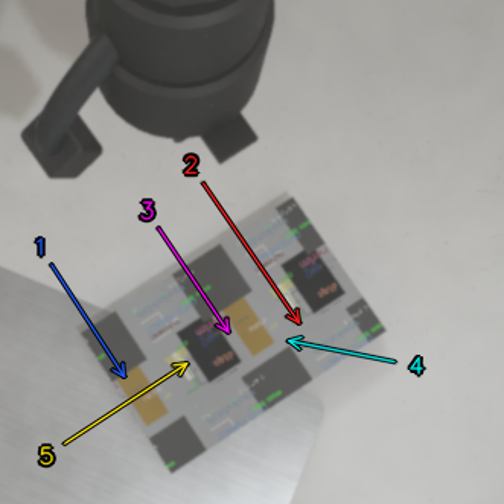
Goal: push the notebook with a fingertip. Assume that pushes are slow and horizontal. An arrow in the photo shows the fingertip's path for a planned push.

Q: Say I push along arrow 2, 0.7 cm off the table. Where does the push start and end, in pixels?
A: From (203, 183) to (299, 322)

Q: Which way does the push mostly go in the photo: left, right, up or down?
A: down

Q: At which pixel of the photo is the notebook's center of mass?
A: (232, 333)

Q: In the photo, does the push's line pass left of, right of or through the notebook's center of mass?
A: Right of it

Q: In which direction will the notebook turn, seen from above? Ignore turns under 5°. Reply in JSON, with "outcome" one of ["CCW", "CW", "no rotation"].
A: {"outcome": "CW"}
